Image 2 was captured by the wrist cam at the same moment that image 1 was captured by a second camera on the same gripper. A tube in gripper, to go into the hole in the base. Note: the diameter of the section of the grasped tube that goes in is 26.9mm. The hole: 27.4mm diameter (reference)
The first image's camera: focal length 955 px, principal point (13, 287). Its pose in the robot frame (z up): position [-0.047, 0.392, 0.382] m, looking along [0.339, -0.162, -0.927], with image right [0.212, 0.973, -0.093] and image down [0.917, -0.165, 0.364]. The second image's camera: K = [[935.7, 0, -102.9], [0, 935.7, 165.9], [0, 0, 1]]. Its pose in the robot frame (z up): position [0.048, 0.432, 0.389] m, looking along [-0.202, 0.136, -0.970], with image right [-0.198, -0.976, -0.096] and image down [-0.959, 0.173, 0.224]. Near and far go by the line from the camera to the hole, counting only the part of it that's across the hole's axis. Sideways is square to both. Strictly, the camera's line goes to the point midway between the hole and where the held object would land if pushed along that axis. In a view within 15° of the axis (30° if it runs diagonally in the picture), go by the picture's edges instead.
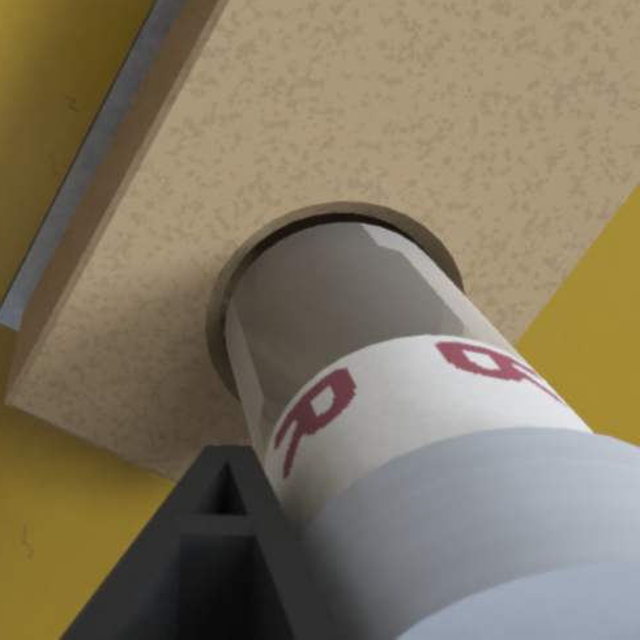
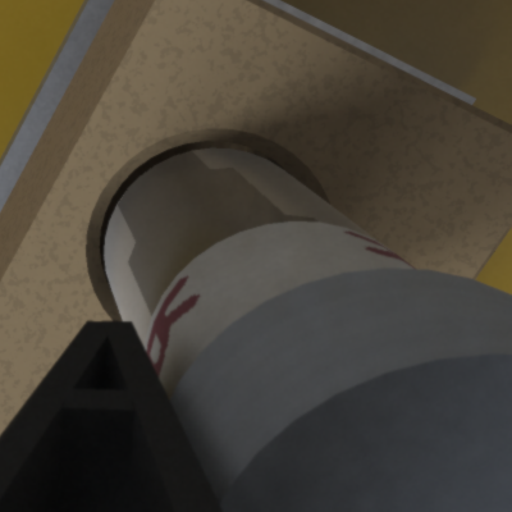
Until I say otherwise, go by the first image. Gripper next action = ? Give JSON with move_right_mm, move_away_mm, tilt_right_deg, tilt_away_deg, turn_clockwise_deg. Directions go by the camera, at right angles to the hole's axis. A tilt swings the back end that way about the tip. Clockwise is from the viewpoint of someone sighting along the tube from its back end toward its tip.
{"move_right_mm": 0.0, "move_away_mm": 0.0, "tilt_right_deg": 0, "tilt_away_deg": 0, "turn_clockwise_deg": 0}
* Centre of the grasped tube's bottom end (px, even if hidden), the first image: (334, 323)
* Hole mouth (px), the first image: (333, 322)
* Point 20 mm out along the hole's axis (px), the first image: (375, 398)
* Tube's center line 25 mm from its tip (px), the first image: (389, 423)
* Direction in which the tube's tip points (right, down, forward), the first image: [0.09, -0.36, 0.93]
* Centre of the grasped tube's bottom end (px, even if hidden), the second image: (209, 248)
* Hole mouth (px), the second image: (209, 248)
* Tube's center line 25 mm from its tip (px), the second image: (264, 323)
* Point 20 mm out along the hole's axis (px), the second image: (251, 305)
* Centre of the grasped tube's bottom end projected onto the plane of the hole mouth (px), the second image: (209, 248)
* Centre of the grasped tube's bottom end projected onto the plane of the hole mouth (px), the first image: (333, 322)
